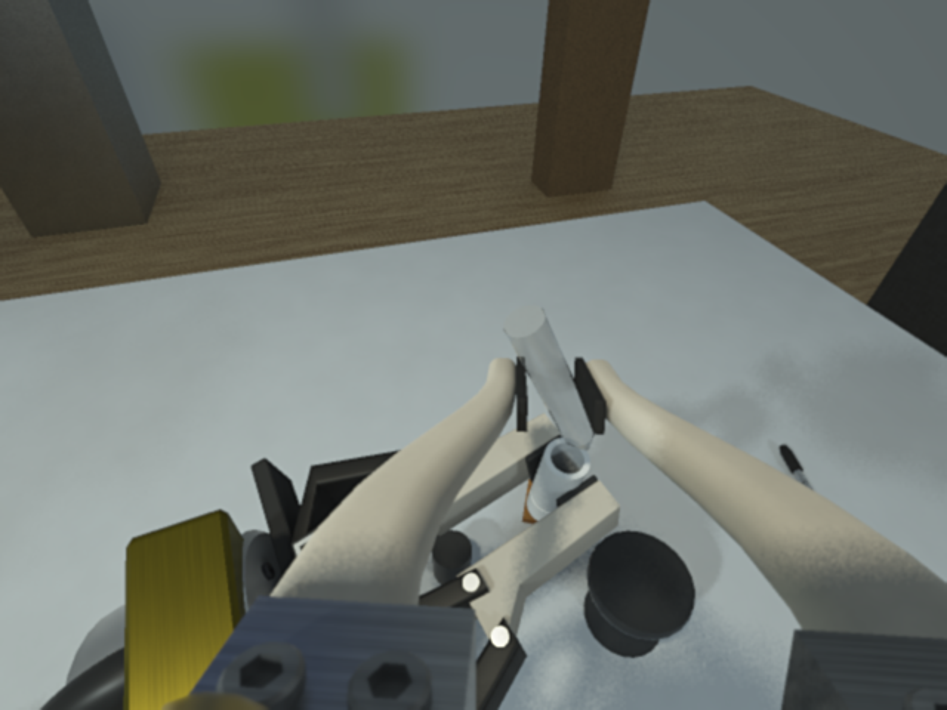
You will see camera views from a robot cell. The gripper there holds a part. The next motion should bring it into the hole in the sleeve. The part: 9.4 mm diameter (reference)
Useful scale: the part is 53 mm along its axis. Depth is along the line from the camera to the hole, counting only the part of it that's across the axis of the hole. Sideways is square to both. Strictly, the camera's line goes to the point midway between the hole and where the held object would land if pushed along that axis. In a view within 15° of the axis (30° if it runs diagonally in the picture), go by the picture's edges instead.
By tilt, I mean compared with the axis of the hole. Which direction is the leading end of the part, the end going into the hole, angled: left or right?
right

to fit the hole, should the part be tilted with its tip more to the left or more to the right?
left

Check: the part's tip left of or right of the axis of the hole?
Right

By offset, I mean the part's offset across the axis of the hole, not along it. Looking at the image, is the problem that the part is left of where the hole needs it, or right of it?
It's right of it.

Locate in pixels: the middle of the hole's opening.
x=567, y=458

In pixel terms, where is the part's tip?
x=586, y=447

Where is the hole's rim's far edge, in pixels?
x=573, y=445

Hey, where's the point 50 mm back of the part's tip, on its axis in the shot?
x=528, y=329

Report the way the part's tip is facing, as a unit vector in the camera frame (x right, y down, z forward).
[0.40, 0.64, 0.65]

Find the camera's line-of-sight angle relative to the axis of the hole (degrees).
31°

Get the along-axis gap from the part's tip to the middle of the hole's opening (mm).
8 mm

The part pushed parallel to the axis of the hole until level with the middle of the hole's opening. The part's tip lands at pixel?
x=579, y=460
